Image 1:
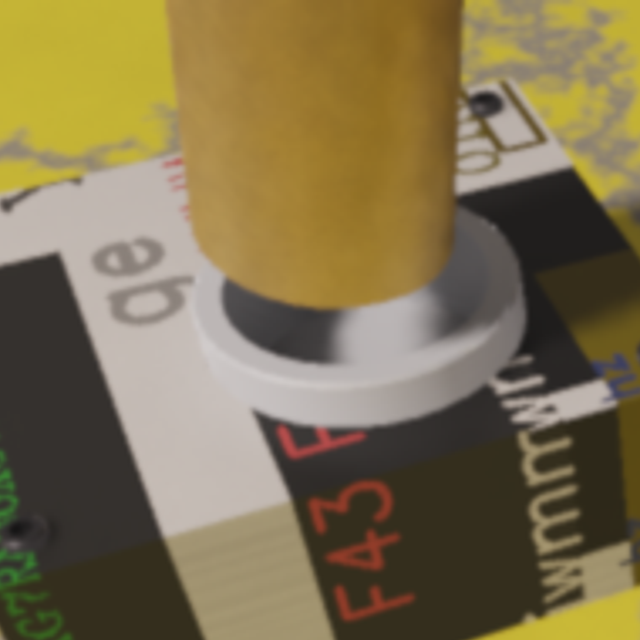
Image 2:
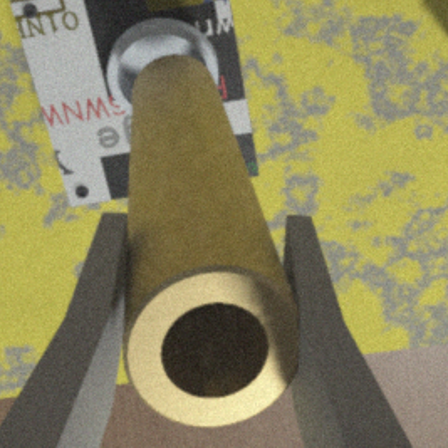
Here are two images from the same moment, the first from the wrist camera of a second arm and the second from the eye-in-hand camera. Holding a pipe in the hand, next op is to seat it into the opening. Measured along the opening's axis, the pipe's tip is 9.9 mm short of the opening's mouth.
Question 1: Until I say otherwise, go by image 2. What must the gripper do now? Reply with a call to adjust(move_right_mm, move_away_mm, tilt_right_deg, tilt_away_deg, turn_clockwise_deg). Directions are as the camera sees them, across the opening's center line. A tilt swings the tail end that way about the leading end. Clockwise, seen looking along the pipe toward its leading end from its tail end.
adjust(-4.2, -1.4, -3, 10, 0)
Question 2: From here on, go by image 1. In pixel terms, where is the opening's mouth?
[356, 281]
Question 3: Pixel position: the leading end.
[324, 225]
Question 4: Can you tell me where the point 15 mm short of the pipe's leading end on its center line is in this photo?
[320, 91]
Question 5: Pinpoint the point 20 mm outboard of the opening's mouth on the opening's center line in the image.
[317, 110]
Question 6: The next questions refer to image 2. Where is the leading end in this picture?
[174, 95]
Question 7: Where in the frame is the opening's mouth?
[162, 76]
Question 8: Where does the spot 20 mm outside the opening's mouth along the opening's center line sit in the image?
[160, 105]
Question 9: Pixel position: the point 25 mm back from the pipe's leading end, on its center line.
[179, 121]
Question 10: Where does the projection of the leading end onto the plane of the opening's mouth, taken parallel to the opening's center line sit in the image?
[175, 81]
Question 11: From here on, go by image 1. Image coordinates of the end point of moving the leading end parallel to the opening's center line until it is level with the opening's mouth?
[344, 306]
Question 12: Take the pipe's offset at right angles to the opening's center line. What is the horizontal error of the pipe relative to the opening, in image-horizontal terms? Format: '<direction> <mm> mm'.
left 1.9 mm
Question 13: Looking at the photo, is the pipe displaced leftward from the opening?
Yes
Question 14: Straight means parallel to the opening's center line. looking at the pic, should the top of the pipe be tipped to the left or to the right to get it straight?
left
